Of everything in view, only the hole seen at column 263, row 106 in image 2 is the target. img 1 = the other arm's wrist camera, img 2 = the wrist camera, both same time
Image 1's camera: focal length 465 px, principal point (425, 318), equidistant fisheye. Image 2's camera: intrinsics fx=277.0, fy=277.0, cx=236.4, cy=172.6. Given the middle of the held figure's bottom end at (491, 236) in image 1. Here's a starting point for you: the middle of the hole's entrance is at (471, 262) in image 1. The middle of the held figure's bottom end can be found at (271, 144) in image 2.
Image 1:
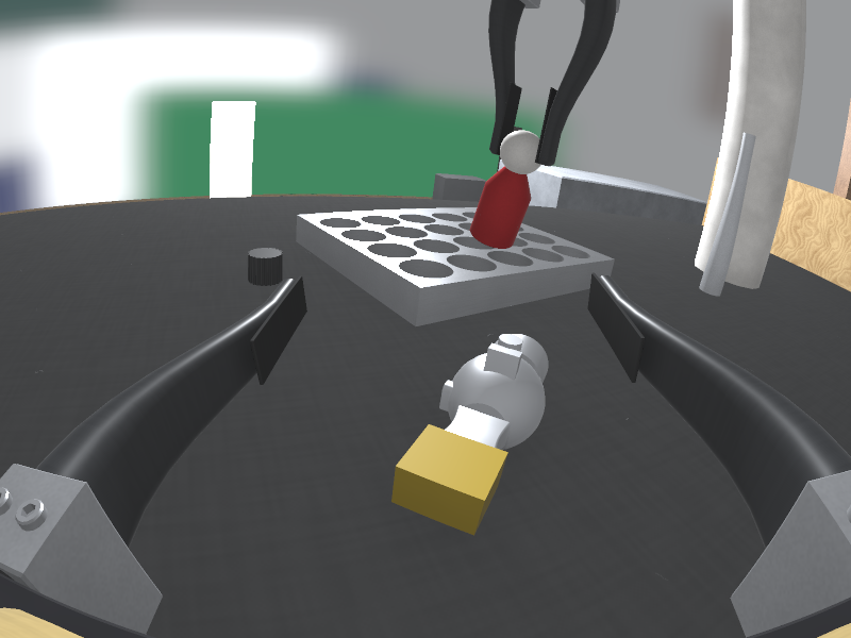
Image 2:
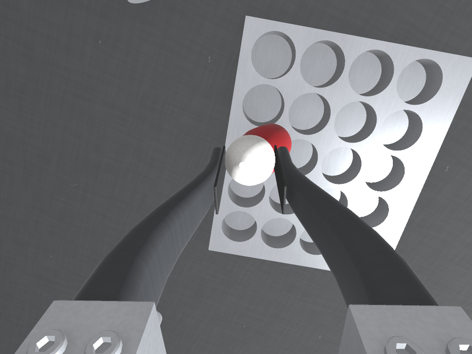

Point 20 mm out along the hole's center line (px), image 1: (477, 226)
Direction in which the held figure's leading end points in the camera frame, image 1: [-0.24, 0.75, 0.62]
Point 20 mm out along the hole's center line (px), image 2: (264, 110)
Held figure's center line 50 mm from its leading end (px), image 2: (251, 158)
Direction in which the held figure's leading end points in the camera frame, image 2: [0.30, -0.24, 0.92]
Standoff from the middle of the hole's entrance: 11.0 mm
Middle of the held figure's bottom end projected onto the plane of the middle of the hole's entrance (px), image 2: (269, 140)
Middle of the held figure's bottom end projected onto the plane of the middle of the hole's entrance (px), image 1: (488, 254)
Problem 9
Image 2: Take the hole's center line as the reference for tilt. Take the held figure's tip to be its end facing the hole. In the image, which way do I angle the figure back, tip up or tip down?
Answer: Tip up
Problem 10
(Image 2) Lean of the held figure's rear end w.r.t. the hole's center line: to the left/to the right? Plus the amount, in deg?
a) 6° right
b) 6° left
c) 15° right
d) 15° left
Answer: d
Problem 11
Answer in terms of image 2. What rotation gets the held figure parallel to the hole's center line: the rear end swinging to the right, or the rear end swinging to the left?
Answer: Right
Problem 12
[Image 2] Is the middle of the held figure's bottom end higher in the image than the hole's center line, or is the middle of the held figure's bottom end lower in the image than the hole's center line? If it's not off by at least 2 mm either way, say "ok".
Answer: Lower
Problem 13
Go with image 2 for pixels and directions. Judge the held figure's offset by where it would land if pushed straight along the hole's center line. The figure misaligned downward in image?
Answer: Yes
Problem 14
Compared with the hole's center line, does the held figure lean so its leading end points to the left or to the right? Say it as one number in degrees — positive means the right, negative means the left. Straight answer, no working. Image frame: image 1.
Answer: -9
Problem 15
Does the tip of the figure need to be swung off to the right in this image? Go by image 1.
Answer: Yes.
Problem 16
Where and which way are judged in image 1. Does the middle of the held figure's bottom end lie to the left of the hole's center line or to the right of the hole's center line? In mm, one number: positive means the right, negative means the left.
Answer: 8.5
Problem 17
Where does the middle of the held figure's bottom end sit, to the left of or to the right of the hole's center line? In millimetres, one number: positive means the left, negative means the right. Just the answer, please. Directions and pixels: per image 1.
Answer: -8.5
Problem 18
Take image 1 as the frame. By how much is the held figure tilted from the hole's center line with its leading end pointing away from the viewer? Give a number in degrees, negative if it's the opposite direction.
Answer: 13
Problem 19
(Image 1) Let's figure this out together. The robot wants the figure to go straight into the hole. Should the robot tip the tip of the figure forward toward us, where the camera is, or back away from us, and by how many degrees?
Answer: Forward toward us, 13 degrees.
